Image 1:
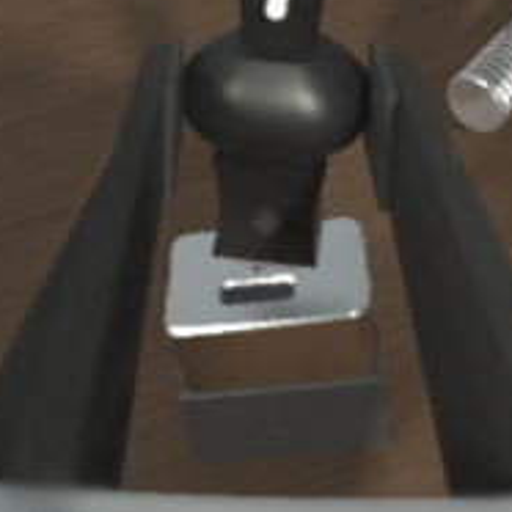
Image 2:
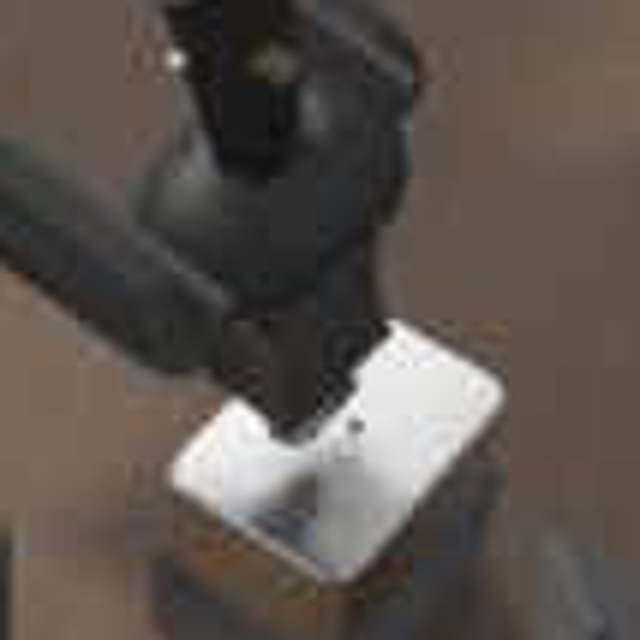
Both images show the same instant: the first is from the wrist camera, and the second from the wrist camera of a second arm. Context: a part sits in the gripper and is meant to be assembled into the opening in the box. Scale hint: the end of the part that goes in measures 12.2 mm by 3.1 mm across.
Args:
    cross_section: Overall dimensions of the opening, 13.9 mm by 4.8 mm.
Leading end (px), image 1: [267, 261]
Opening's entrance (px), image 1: [257, 290]
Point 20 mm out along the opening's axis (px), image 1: [240, 206]
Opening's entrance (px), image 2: [315, 403]
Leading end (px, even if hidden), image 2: [305, 383]
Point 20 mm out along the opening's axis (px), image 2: [325, 295]
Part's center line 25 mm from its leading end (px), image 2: [283, 262]
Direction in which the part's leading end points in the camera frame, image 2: [0.13, 0.44, 0.89]
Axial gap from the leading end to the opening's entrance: 6.7 mm
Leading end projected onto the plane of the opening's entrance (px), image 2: [302, 417]
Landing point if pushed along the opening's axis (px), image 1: [272, 288]
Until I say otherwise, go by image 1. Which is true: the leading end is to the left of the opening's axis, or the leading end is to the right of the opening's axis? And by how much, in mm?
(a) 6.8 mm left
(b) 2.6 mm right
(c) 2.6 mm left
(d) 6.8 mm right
b
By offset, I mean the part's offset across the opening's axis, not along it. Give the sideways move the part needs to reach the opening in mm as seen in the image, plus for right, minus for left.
-2.6 mm
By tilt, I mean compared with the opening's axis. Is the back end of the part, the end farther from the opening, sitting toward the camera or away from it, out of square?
Toward the camera
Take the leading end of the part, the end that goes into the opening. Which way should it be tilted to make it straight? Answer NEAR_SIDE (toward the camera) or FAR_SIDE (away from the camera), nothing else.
NEAR_SIDE
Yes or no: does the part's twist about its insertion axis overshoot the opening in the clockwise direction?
Yes
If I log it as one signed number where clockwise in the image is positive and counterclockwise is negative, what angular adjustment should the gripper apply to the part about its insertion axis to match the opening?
-7°
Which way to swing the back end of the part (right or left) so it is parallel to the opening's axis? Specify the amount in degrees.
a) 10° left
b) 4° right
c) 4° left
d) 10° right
a
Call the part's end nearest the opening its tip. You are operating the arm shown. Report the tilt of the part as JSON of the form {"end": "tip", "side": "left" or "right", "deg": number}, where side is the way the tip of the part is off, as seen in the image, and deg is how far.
{"end": "tip", "side": "left", "deg": 10}
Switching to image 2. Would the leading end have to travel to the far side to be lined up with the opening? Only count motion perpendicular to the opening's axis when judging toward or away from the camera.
Yes
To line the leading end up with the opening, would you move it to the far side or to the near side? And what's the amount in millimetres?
2.3 mm to the far side
